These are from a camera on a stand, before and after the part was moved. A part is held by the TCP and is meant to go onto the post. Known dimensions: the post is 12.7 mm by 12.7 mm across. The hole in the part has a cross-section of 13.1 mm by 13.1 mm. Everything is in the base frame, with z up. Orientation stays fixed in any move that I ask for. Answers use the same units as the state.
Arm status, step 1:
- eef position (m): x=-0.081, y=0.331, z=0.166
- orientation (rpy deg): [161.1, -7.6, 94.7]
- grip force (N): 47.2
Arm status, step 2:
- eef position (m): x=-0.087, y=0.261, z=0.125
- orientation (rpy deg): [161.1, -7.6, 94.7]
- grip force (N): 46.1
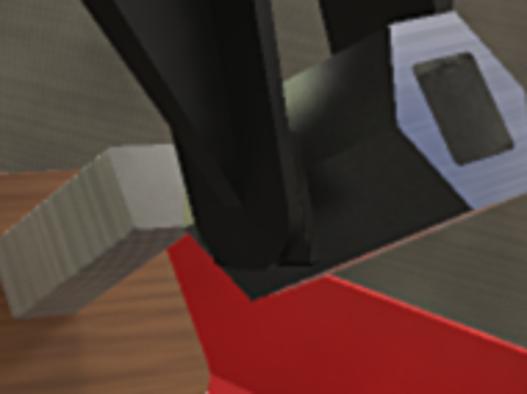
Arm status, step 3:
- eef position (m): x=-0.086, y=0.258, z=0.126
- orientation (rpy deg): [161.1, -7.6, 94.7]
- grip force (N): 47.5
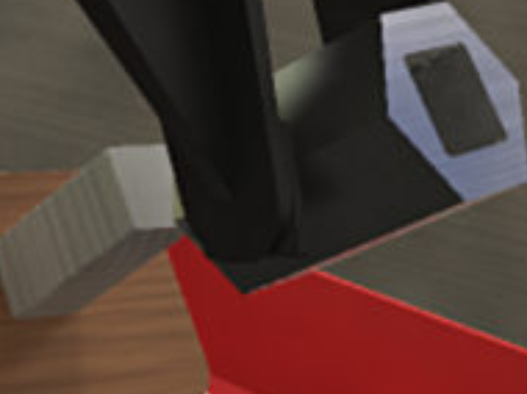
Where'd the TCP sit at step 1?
x=-0.081, y=0.331, z=0.166
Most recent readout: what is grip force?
47.5 N
